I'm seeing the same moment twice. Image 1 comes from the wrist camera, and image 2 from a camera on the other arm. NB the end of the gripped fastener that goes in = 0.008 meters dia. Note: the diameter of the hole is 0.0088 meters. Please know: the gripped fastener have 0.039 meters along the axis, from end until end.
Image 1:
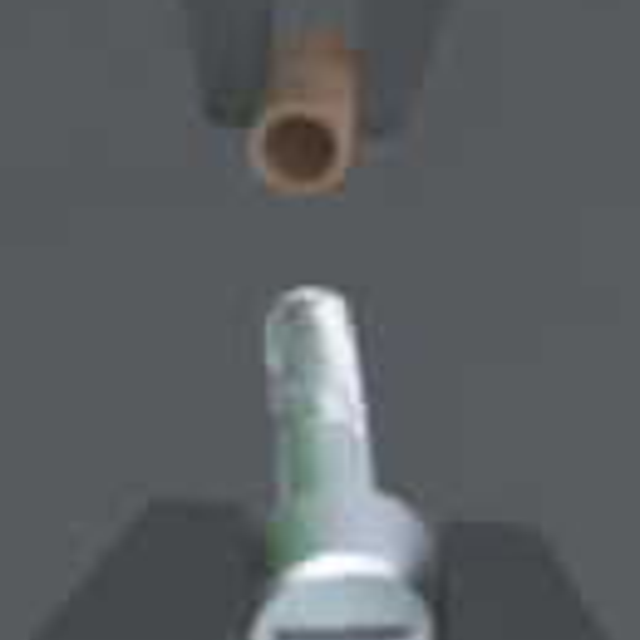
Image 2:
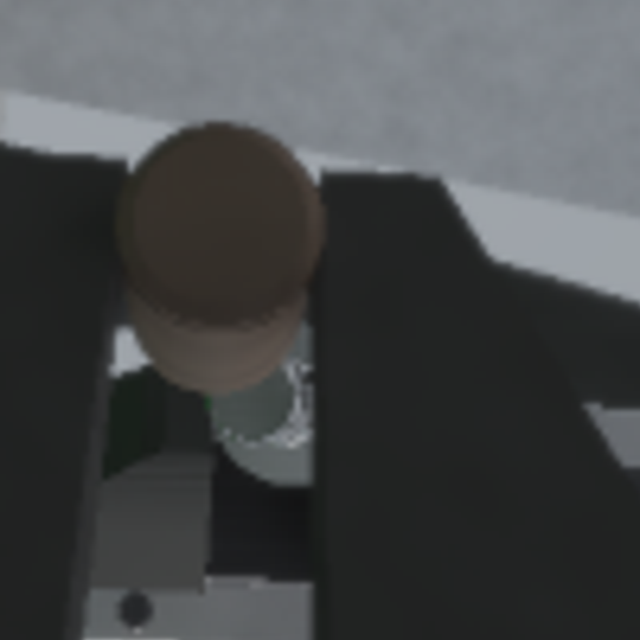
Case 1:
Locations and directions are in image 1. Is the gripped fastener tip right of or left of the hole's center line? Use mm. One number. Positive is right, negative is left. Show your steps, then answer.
Tip at (308, 321), hole at (299, 149)
Gap along the axis ≈ 39.6 mm
Pushed straight in, it lands at (329, 151)
Its miss has a component of 30.3 px right
Scale that way ≈ 8.66 px/mm
Offset = 30.3 / 8.66 = 3.5 mm
=> 3.5
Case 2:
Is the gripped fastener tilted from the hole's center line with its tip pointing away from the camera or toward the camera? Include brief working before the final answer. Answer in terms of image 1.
Tip at (308, 321)
30 mm back along its center line: (333, 551)
If it were straight, that would be at (283, 512)
The difference has a component of 36.0 px away from the camera
At about 10.29 px/mm, that's 36.0 / 10.29 = 3.5 mm
Its tail end leans asin(3.5 / 30) = 7° that way, so its tip points toward the camera
=> Toward
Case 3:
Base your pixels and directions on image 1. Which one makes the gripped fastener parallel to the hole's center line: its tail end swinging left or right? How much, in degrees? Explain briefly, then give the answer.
Tip at (308, 321)
30 mm back along its center line: (333, 551)
If it were straight, that would be at (283, 512)
The difference has a component of 55.8 px right
At about 12.7 px/mm, that's 55.8 / 12.7 = 4.4 mm
Its tail end leans asin(4.4 / 30) = 8° that way, so its tip points left
=> 8° left
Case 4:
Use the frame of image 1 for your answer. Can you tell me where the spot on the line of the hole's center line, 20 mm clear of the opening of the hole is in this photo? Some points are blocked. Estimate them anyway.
(286, 226)
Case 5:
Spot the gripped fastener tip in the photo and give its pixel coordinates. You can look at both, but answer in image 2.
(252, 395)
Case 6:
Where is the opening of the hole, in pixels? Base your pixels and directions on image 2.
(215, 304)
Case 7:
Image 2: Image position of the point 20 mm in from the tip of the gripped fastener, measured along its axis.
(277, 400)
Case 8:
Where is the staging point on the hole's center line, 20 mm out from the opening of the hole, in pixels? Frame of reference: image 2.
(212, 354)
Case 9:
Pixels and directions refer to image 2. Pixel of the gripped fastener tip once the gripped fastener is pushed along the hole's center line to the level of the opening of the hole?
(268, 308)
